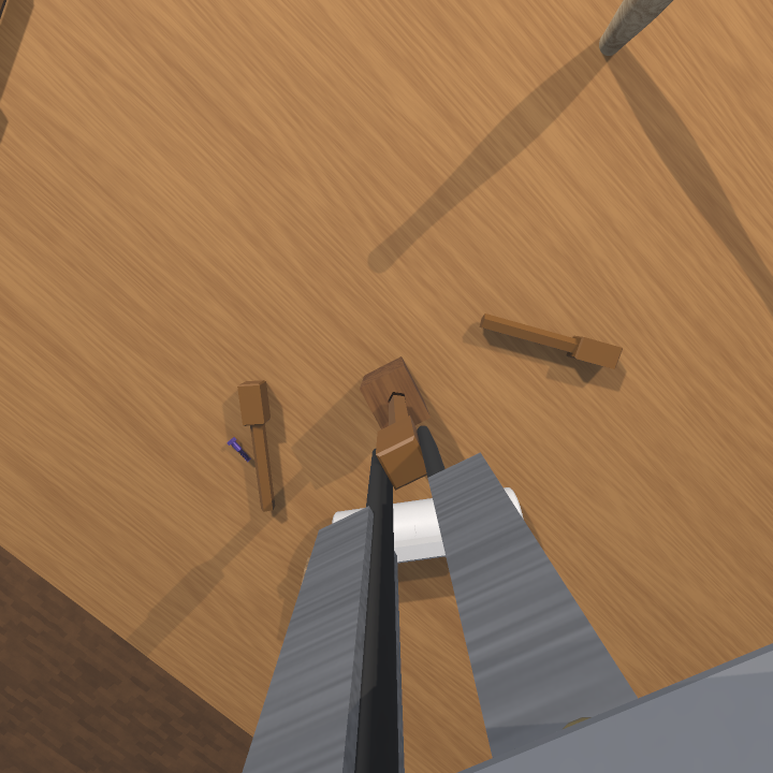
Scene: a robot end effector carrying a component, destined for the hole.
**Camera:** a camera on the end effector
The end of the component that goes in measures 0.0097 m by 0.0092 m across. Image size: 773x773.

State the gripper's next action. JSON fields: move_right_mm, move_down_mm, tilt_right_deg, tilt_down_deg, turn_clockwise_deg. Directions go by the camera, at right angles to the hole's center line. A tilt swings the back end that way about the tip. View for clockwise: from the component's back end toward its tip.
{"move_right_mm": -0.1, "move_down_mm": 0.0, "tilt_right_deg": 0, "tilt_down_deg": 0, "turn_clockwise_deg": 0}
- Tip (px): (397, 402)
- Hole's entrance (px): (397, 400)
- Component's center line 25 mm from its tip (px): (399, 414)
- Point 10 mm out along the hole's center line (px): (397, 404)
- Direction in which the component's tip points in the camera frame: [0.00, -0.18, 0.98]
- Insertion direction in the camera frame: [0.00, -0.18, 0.98]

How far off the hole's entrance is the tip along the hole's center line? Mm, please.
Hard to tell when looking along the axis: about 0 to 18 mm. A look from the side would help.
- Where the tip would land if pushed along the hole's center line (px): (397, 400)
